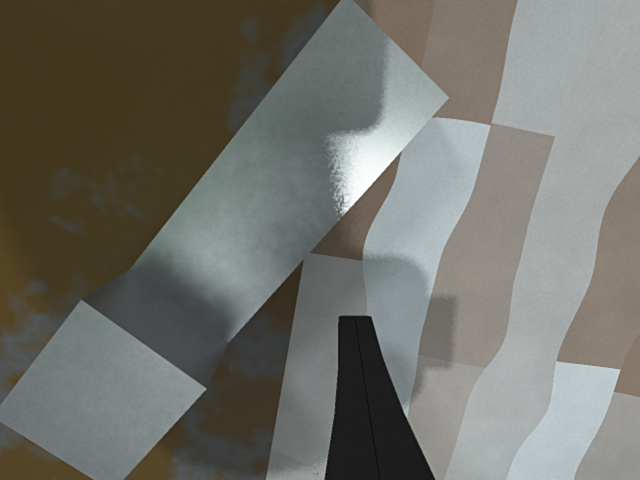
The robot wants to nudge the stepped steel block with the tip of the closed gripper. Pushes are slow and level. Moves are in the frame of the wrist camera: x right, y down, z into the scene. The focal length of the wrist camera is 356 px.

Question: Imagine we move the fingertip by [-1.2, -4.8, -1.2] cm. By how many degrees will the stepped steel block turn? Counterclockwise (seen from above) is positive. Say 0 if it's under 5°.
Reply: 18

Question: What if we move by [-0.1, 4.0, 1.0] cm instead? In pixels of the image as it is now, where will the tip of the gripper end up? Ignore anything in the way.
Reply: [347, 443]

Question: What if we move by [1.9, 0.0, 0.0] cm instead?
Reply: [418, 325]

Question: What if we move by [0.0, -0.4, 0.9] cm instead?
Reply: [351, 306]
